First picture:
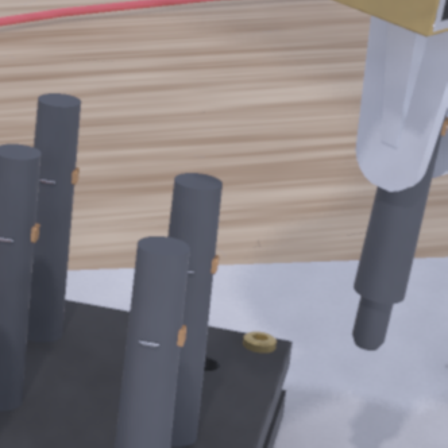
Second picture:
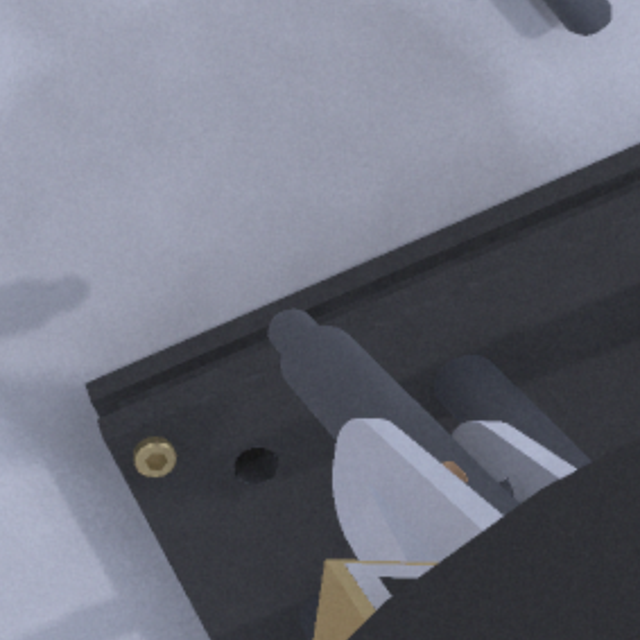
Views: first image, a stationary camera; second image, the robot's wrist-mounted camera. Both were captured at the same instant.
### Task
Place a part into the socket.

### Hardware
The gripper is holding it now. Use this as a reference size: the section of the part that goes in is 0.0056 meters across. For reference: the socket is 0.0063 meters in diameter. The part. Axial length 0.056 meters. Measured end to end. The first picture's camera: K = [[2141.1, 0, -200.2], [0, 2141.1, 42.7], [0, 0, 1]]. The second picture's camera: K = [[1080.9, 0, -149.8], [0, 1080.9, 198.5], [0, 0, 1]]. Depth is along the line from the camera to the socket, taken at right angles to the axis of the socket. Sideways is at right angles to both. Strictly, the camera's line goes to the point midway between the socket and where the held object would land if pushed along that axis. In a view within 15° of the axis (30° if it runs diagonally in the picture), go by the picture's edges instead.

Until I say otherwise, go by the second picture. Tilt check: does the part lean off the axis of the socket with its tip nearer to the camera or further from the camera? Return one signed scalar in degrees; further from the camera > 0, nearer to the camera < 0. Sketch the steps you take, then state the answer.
Tip at (287, 325)
20 mm back along its center line: (354, 398)
If it were straight, that would be at (351, 414)
The difference has a component of 12.7 px nearer to the camera
At about 7.94 px/mm, that's 12.7 / 7.94 = 1.6 mm
Its tail end leans asin(1.6 / 20) = 5° that way, so its tip points further from the camera
Answer: 5
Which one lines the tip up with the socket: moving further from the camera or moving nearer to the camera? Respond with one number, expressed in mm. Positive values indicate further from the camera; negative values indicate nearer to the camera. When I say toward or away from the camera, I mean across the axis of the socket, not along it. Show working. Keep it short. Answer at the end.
The second picture: tip at (287, 325), socket at (256, 466)
The first picture: tip at (366, 345), socket at (201, 363)
Let g be the gap along the axis, d the offset away from the second picture's camera, and s the offset to the right in the second picture
s ≈ 13.0 mm
In the second picture it looks -13.5 mm out along the axis: 0.63 g + 0.78 d - 0.05 s = -13.5
In the first picture it looks 7.0 mm out along the axis: 0.91 g + 0.01 d - 0.41 s = 7.0
Solving: g = 13.9 mm, d = -27.7 mm
Answer: 27.7
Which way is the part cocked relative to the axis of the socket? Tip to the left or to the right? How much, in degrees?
3 degrees left
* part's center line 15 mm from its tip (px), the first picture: (384, 267)
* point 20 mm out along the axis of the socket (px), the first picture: (213, 262)
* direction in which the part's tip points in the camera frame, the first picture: [-0.11, 0.93, 0.36]
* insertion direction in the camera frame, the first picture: [-0.05, 0.96, 0.29]
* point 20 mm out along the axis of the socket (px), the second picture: (305, 558)
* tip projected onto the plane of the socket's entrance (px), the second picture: (251, 277)
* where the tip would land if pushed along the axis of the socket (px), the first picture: (356, 417)
